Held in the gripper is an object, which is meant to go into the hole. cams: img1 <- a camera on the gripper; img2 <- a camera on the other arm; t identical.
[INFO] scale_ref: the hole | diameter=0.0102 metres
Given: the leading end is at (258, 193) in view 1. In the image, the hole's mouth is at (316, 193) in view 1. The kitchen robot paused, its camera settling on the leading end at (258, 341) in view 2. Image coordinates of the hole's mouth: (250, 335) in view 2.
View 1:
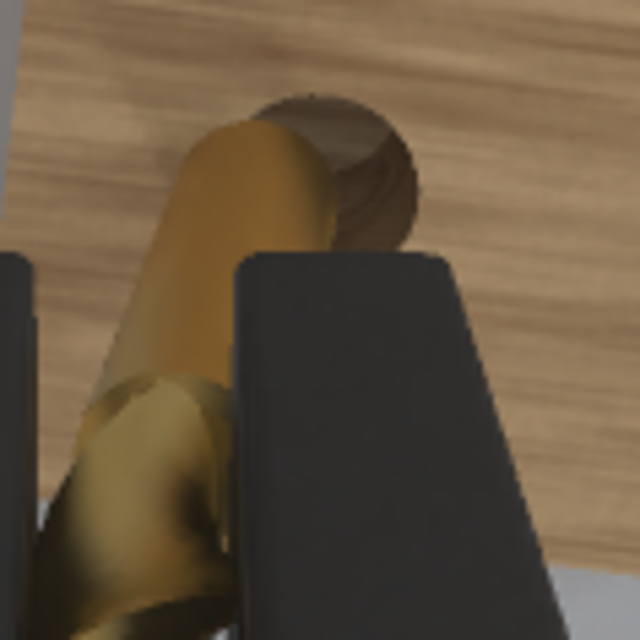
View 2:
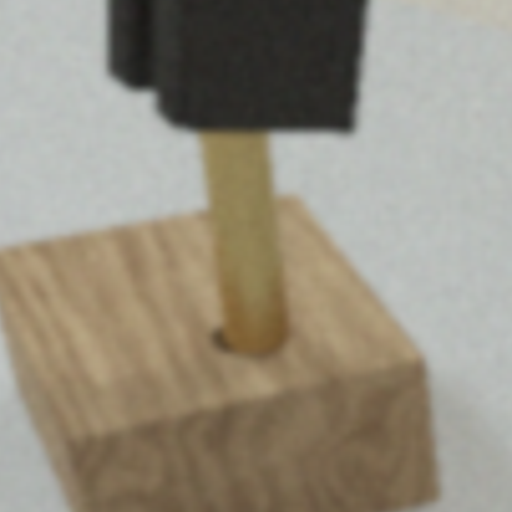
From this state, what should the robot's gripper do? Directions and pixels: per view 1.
Tilt the object's rear end 6 degrees right, pivoting on its leading end. Move the object 2.9 mm right. Then guide it straight in.

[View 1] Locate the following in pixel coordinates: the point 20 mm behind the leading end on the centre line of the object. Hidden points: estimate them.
(208, 356)

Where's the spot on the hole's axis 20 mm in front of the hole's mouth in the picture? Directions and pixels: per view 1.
(320, 351)

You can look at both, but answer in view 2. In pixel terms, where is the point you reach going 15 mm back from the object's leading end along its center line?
(246, 236)

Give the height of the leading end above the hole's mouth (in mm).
0.5 mm

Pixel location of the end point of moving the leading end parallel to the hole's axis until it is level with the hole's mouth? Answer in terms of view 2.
(258, 345)

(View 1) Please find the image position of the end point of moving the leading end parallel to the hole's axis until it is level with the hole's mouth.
(258, 190)

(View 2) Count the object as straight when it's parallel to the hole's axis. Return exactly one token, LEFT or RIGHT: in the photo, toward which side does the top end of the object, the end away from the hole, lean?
RIGHT
